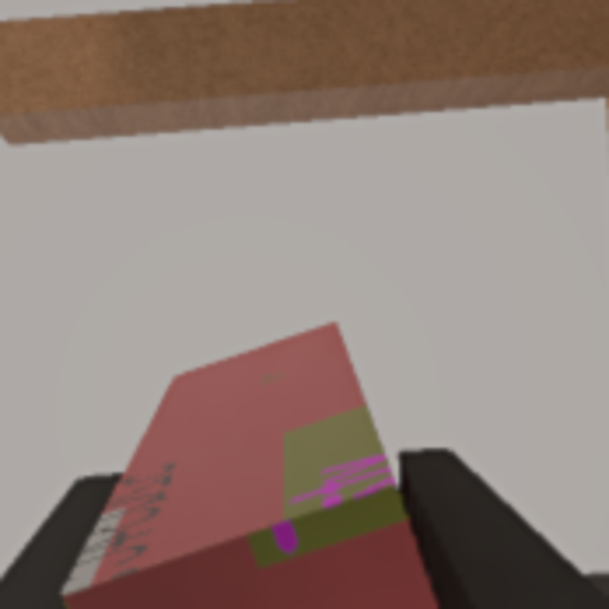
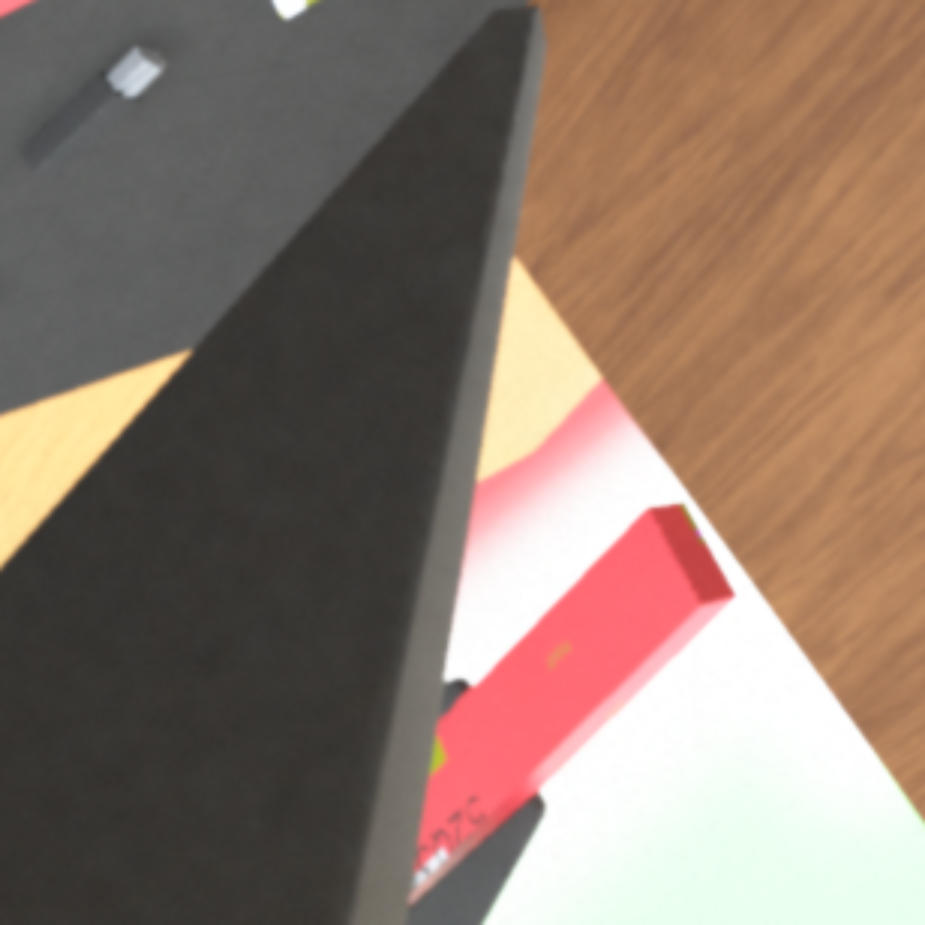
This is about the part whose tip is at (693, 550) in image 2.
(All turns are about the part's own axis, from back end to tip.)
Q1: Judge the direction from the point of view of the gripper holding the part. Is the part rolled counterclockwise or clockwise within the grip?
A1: counterclockwise
